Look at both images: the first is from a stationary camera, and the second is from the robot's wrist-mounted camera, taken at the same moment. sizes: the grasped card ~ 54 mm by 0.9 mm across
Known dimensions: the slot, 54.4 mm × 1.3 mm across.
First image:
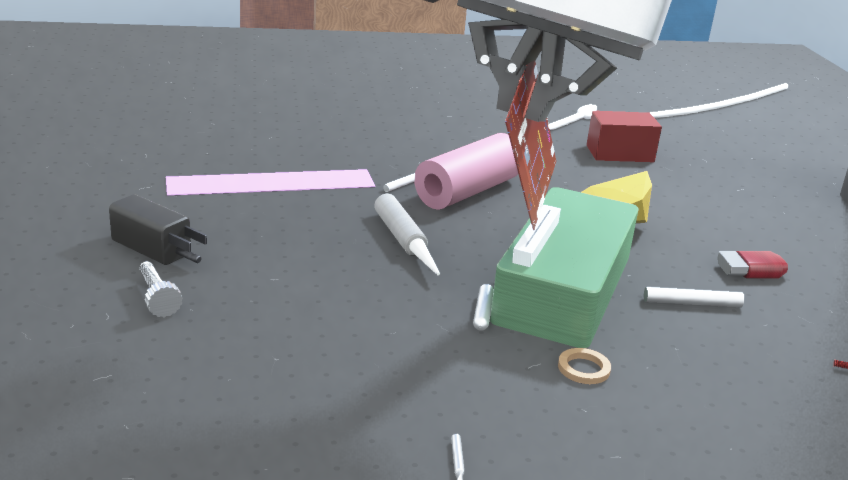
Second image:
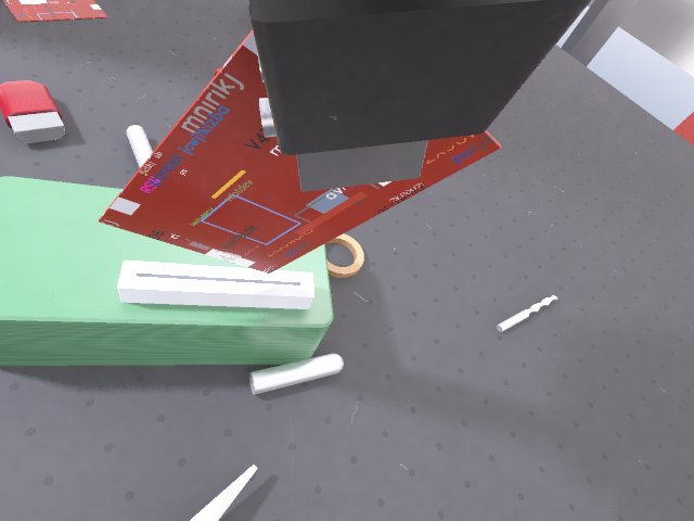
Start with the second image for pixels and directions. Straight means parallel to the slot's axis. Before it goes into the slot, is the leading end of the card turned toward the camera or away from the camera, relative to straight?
away
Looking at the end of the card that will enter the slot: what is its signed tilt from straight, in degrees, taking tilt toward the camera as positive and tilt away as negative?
-11°
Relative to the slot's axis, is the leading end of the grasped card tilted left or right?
left
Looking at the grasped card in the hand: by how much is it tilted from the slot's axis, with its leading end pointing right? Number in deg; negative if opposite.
-27
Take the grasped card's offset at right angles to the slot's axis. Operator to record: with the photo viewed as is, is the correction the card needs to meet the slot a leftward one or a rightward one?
Rightward
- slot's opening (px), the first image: (538, 227)
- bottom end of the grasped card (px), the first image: (545, 195)
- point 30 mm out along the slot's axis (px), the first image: (545, 180)
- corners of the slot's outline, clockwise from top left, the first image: (548, 210), (550, 210), (526, 246), (524, 246)
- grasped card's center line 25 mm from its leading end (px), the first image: (538, 165)
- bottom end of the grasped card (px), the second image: (195, 250)
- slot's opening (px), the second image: (223, 279)
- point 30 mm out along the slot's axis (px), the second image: (231, 223)
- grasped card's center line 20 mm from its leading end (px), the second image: (230, 224)
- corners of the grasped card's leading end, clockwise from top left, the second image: (104, 221), (265, 270), (265, 273), (103, 223)
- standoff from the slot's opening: 16.8 mm
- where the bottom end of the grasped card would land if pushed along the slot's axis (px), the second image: (194, 280)
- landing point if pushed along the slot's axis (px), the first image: (541, 221)
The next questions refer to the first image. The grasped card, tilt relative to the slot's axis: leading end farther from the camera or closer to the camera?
farther
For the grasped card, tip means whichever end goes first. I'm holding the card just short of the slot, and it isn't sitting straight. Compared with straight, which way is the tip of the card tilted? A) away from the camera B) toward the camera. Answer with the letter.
A
